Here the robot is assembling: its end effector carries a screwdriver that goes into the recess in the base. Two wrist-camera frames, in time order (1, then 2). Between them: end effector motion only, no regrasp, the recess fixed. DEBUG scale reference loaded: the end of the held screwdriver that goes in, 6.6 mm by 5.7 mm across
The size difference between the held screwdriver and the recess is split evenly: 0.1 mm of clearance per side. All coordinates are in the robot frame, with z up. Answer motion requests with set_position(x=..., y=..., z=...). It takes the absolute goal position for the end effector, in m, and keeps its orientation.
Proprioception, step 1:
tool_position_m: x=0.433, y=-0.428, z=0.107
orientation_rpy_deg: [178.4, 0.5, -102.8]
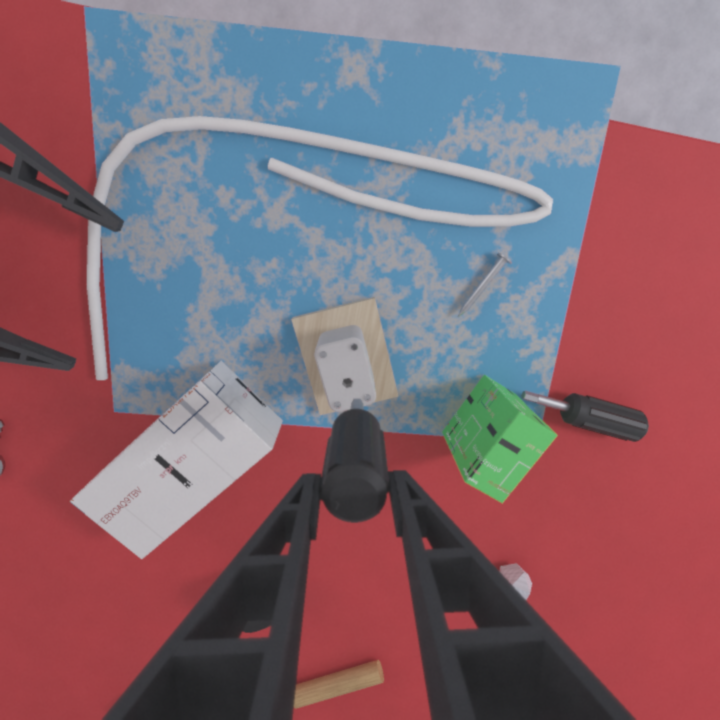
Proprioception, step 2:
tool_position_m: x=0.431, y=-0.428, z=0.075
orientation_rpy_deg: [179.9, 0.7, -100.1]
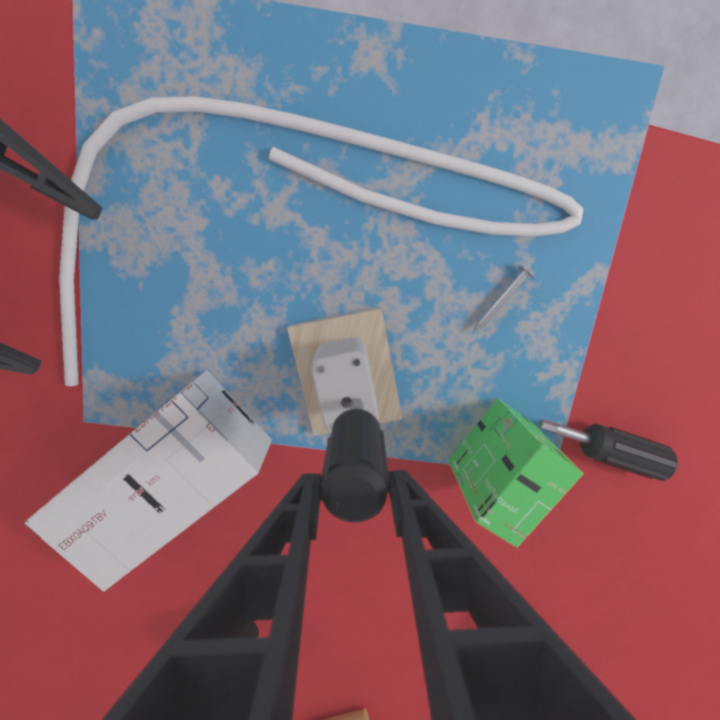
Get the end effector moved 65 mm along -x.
set_position(x=0.366, y=-0.428, z=0.075)
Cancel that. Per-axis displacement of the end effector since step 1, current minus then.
x=-0.002, y=0.000, z=-0.032
